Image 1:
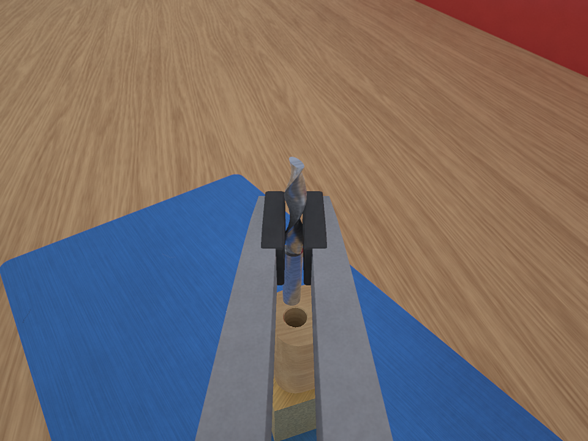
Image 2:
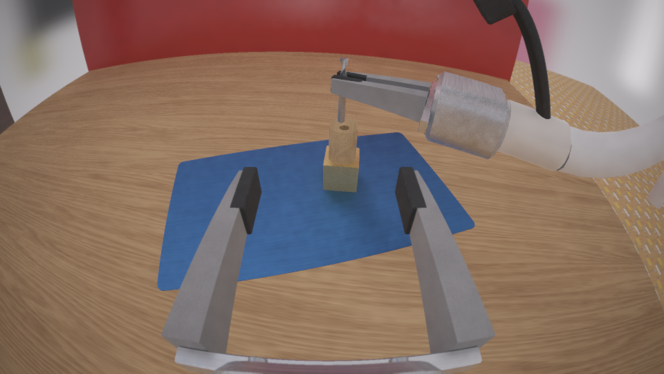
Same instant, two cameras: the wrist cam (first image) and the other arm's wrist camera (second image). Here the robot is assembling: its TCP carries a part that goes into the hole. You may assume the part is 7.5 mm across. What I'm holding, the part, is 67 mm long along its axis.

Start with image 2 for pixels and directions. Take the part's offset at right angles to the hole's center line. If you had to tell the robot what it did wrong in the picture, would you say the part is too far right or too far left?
I'd say it's too far left.
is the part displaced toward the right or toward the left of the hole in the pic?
toward the left
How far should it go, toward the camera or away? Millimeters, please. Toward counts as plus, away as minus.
-0.7 mm
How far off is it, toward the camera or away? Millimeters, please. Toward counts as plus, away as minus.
+0.7 mm
